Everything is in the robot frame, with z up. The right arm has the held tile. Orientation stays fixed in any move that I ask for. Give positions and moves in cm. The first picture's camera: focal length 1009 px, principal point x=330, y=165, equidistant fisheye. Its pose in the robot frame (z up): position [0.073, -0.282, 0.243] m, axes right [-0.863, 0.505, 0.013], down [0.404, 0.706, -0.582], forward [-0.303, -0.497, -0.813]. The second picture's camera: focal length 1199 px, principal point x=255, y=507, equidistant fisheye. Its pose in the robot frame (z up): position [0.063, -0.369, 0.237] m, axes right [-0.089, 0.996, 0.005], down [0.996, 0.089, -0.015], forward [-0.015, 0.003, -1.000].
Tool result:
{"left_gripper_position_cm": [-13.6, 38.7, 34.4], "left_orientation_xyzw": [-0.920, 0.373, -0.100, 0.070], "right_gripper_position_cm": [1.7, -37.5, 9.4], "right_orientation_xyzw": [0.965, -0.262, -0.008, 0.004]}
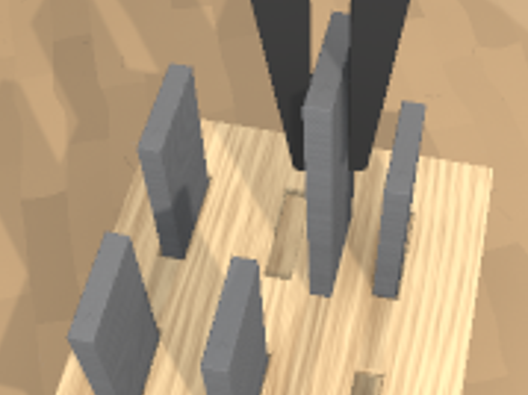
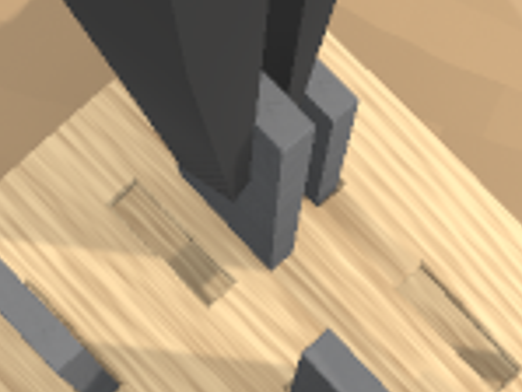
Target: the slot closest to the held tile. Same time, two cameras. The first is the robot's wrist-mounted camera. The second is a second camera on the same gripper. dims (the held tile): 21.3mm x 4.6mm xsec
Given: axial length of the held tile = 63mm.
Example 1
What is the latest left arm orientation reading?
[-0.920, 0.373, -0.100, 0.070]
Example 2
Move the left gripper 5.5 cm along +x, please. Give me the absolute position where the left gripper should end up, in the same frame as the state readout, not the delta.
[-8.1, 38.7, 34.4]
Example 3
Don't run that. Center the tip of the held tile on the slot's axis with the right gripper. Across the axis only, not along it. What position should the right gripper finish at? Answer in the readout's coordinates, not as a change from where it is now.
[2.3, -38.4, 9.4]
